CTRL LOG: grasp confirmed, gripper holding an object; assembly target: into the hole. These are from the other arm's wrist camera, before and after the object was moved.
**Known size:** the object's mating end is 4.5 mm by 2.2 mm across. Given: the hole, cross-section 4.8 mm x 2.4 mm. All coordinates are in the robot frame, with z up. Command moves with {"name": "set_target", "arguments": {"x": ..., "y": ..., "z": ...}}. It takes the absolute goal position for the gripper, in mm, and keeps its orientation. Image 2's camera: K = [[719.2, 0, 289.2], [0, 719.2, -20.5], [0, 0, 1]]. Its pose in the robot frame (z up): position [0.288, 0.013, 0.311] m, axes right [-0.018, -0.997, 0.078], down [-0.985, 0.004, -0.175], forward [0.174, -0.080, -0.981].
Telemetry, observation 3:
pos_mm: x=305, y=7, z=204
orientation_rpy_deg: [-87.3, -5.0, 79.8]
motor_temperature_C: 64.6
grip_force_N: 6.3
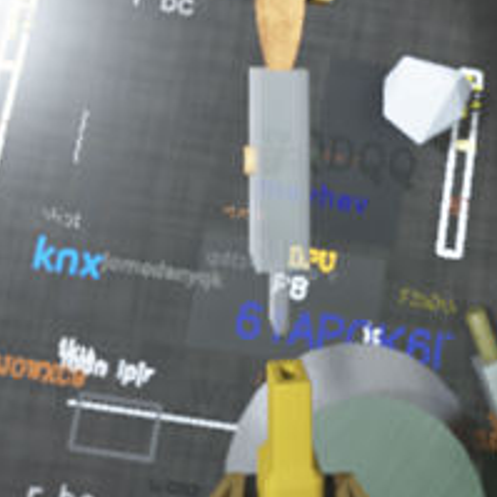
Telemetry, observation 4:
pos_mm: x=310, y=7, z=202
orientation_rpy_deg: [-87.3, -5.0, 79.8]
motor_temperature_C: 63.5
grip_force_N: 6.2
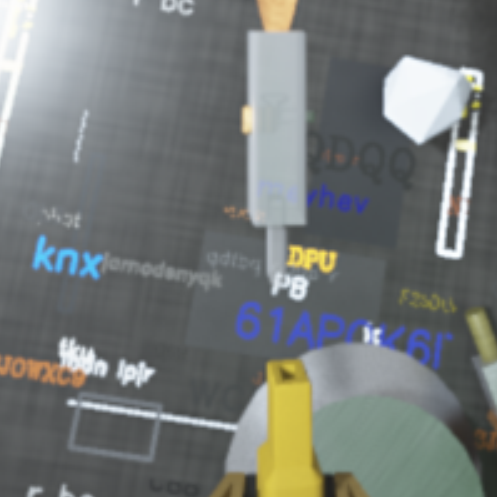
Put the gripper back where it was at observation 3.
{"name": "set_target", "arguments": {"x": 305, "y": 7, "z": 204}}
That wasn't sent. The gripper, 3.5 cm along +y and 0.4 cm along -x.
{"name": "set_target", "arguments": {"x": 306, "y": 42, "z": 202}}
